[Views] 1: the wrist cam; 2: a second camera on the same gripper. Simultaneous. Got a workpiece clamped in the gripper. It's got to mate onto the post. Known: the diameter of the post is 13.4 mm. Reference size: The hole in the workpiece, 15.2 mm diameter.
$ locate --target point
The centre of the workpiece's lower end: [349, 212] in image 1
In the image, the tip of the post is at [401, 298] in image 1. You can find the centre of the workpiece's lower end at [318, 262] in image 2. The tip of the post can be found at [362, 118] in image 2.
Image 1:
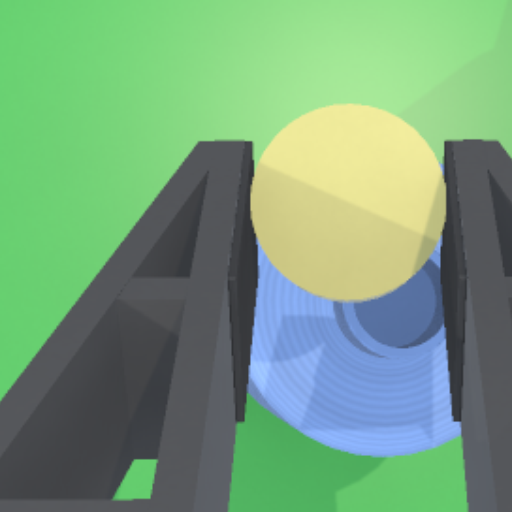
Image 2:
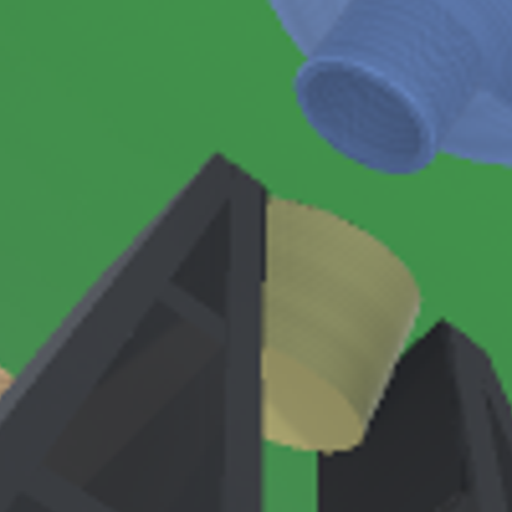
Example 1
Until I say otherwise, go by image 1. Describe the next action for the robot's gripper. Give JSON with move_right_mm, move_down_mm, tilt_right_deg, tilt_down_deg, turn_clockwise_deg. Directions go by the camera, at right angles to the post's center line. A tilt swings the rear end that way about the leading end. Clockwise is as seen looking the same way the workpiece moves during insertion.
{"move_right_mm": 6.9, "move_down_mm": 8.9, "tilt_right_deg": 8, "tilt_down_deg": 0, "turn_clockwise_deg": 0}
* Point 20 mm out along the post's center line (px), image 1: [434, 292]
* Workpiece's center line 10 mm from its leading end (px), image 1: [348, 203]
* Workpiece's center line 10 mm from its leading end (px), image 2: [271, 359]
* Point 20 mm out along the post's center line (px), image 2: [239, 296]
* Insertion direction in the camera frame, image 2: [0.49, -0.72, 0.49]
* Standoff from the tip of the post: 8 mm
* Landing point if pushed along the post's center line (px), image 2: [362, 198]
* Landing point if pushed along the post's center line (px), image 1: [340, 218]
